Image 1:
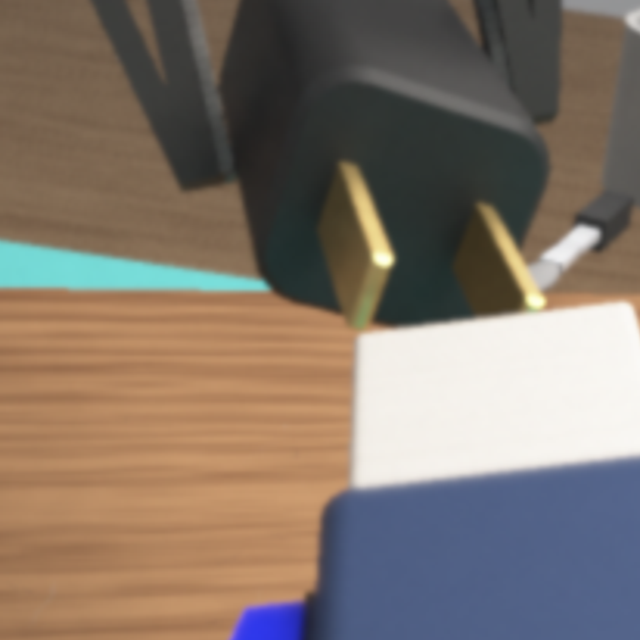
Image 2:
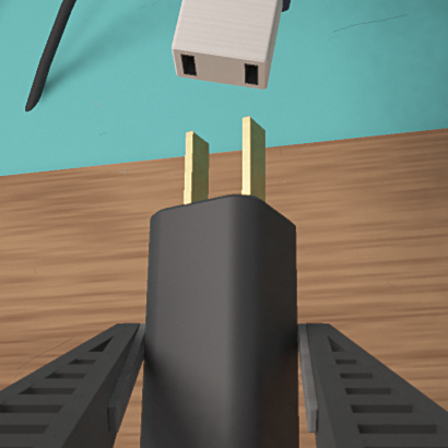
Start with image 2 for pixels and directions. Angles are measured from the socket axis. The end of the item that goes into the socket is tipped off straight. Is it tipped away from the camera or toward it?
away
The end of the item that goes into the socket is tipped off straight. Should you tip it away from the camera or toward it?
toward
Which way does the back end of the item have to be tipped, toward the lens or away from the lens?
Away from the lens
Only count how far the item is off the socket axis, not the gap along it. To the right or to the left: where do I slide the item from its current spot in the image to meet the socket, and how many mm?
To the left, 3.5 mm
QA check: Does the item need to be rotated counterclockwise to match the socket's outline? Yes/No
No
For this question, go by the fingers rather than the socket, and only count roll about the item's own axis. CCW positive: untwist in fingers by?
-28°
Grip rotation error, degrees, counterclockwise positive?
+28°
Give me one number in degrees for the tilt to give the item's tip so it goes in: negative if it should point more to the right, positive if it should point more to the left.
-10°
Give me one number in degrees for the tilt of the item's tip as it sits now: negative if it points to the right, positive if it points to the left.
+10°
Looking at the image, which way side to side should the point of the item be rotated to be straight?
Right
